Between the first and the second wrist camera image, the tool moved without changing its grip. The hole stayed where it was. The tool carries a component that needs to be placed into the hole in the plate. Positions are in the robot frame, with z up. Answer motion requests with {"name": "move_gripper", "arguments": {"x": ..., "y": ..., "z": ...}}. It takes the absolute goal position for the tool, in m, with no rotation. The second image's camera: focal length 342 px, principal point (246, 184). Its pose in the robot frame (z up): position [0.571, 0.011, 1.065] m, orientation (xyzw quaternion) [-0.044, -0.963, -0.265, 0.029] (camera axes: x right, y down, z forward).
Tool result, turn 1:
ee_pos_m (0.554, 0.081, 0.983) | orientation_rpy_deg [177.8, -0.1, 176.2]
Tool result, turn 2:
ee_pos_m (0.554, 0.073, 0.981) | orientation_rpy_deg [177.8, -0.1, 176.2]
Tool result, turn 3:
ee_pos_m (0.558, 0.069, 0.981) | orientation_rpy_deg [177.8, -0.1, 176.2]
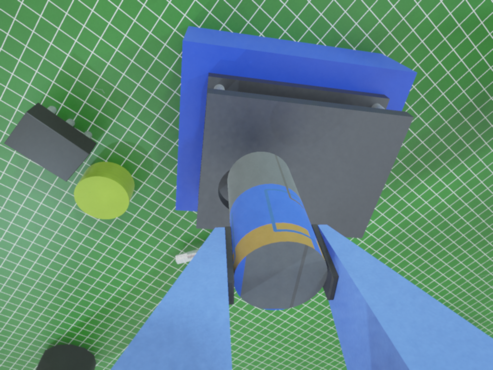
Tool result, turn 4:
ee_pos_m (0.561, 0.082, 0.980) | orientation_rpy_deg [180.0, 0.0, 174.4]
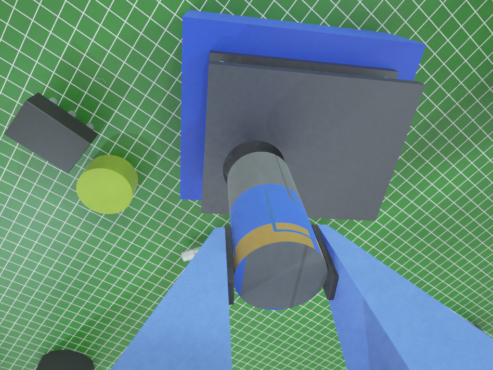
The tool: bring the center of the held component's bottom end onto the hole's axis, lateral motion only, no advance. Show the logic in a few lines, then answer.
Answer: Now at (0.561, 0.082, 0.980)
Move by (0.000, 0.005, 0.000)
x: 0.561 + 0.000 = 0.561
y: 0.082 + 0.005 = 0.087
z: 0.980 + 0.000 = 0.980
Final answer: {"name": "move_gripper", "arguments": {"x": 0.561, "y": 0.087, "z": 0.980}}
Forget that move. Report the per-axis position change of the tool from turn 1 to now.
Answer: (0.007, 0.001, -0.003)
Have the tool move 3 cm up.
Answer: {"name": "move_gripper", "arguments": {"x": 0.561, "y": 0.082, "z": 1.010}}
